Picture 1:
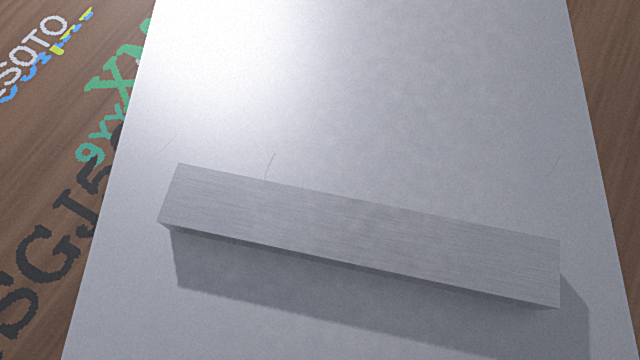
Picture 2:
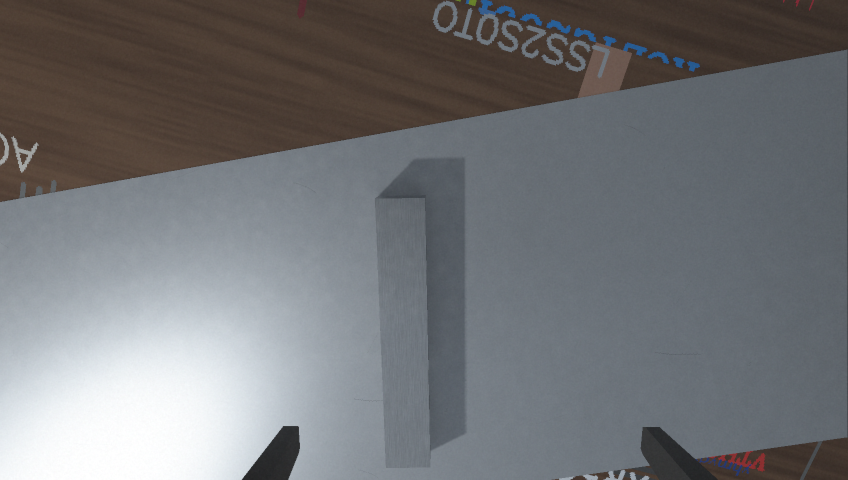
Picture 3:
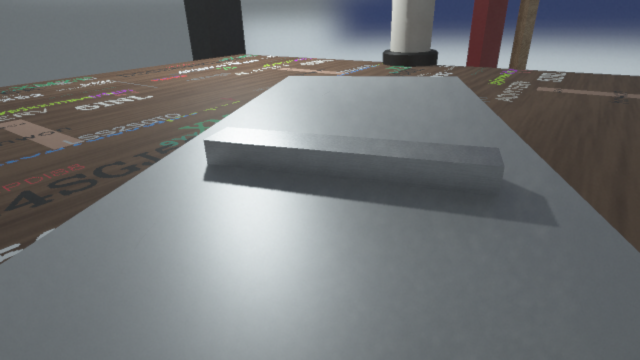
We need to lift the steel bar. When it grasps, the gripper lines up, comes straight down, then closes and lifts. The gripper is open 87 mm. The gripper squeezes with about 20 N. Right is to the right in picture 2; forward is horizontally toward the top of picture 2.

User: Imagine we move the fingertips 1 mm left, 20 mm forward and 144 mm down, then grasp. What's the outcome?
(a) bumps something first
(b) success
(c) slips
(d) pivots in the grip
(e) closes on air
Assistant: d

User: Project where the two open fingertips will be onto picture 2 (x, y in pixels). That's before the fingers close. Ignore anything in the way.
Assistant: (367, 245) and (523, 245)

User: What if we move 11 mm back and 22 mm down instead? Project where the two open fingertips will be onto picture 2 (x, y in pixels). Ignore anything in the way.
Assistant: (321, 424) and (605, 424)

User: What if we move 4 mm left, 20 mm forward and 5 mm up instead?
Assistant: (272, 372) and (641, 373)
